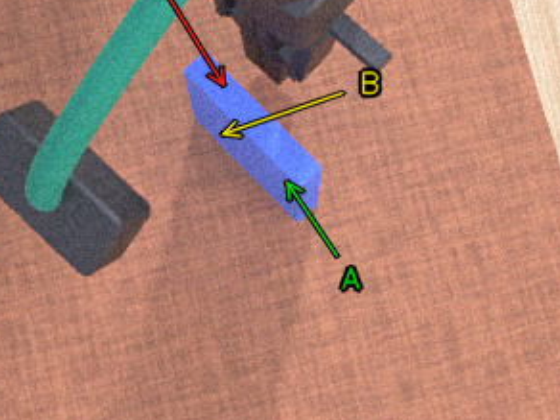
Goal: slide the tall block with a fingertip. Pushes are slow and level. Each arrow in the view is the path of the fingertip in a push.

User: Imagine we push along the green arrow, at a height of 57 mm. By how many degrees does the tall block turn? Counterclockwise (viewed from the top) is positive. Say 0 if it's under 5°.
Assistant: 0
